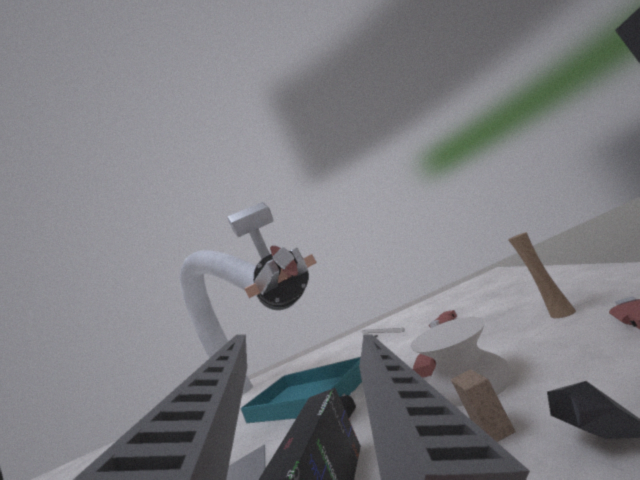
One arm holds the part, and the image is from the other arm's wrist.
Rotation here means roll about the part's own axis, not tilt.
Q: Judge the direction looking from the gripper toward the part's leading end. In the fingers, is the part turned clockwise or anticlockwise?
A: Clockwise

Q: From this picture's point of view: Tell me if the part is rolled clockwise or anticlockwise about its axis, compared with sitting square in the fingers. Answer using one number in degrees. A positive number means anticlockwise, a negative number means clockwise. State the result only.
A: 17

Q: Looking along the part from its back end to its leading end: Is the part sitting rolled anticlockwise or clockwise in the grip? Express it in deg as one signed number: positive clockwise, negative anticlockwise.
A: 17

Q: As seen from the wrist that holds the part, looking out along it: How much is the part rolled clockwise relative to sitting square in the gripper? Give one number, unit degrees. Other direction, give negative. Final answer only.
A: 17
